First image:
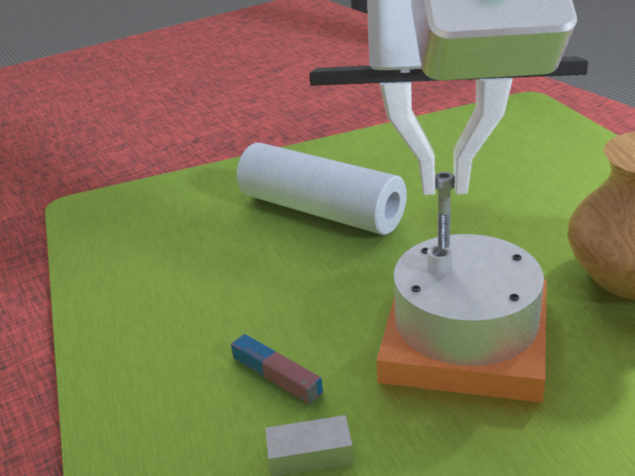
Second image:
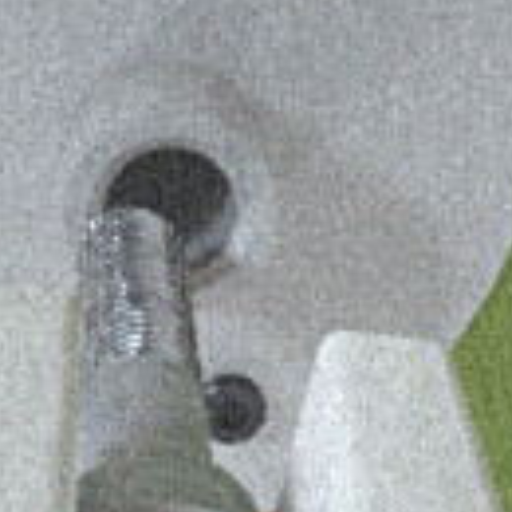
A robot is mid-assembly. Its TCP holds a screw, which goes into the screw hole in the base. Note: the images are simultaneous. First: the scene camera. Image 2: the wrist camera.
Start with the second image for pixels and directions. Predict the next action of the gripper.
Move the screw 2.4 mm to the right and 1.3 mm toward the viewer. Then push it straight in.
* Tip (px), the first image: x=443, y=246
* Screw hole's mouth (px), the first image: x=439, y=251
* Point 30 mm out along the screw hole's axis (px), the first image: x=439, y=197
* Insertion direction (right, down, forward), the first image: [0.08, 0.84, 0.54]
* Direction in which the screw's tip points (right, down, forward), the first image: [0.08, 0.84, 0.54]
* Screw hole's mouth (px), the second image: x=170, y=218
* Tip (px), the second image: x=129, y=257
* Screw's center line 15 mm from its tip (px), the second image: x=139, y=369
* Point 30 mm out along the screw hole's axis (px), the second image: x=203, y=461
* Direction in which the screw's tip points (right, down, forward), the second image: [-0.04, -0.50, 0.86]
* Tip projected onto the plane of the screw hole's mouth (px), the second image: x=128, y=245
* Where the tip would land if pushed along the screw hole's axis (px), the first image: x=443, y=249
